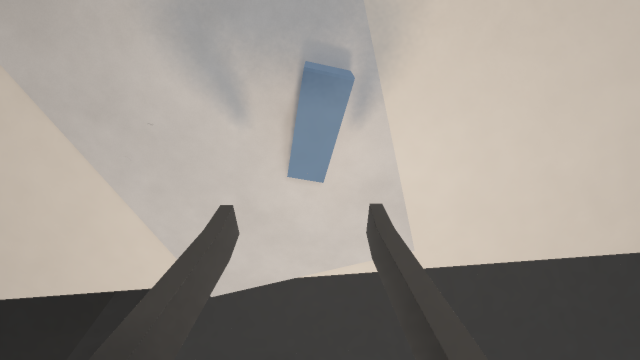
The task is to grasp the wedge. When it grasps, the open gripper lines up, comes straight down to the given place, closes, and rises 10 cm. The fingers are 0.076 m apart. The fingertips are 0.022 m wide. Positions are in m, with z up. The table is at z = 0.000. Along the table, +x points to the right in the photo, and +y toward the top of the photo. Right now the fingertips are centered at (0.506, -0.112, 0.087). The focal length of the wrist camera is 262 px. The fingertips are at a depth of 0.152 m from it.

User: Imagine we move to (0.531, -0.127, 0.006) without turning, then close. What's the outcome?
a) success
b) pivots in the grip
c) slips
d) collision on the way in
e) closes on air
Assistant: d
